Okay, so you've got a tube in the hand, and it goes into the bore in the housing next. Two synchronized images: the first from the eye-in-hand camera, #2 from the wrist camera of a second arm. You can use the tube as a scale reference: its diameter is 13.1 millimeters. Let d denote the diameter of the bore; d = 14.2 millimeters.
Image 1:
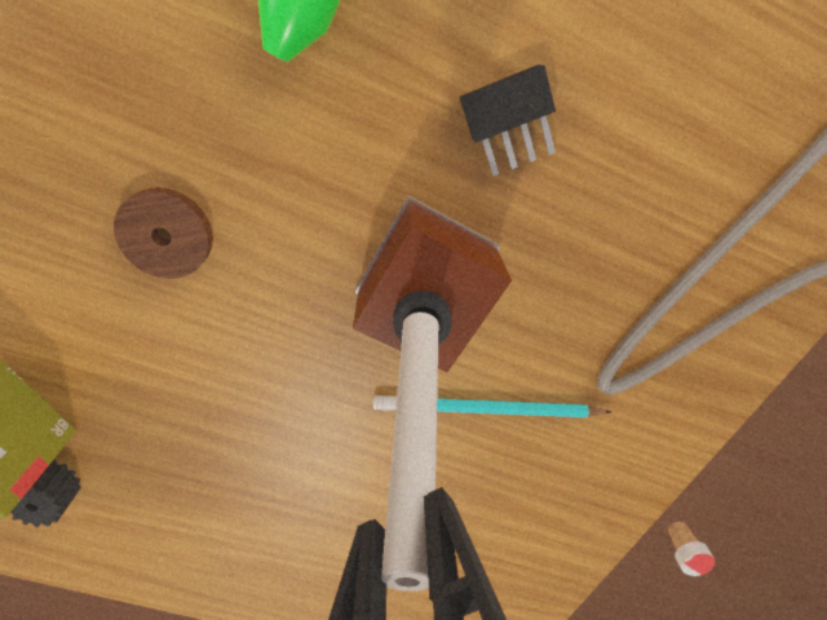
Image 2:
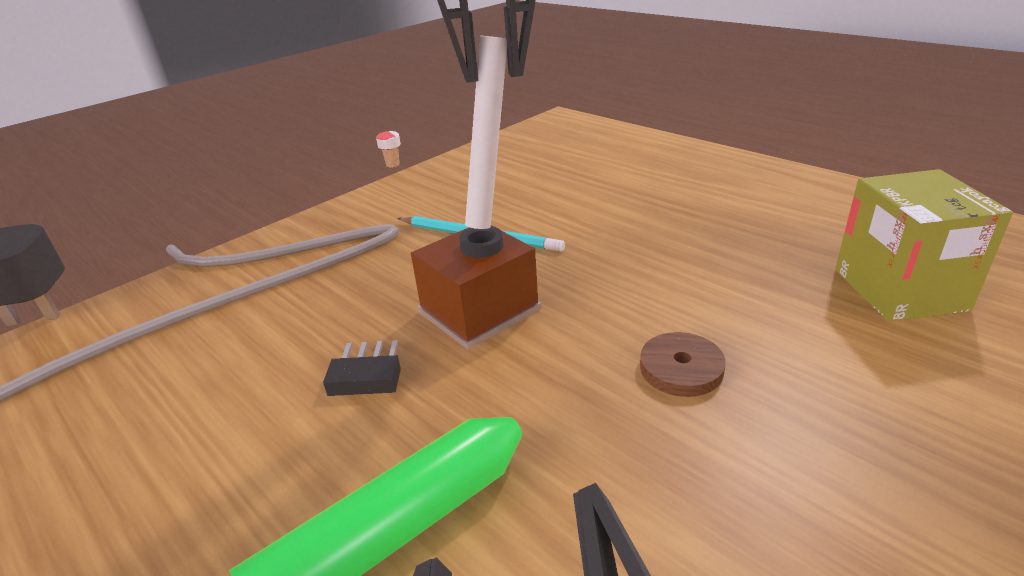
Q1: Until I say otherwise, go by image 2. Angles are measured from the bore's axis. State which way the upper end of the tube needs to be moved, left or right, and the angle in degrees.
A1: Left, 11 degrees
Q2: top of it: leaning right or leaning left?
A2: right
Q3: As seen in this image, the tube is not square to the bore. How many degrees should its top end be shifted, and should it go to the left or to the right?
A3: 11 degrees, to the left
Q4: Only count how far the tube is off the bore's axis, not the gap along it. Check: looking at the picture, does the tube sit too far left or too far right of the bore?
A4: Too far left
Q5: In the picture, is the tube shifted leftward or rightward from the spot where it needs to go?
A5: It's shifted leftward.
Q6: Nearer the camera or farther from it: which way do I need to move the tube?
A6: Farther from it.
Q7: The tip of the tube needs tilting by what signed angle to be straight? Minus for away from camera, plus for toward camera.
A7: -13°
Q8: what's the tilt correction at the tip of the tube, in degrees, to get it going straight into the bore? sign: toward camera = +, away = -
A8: -13°
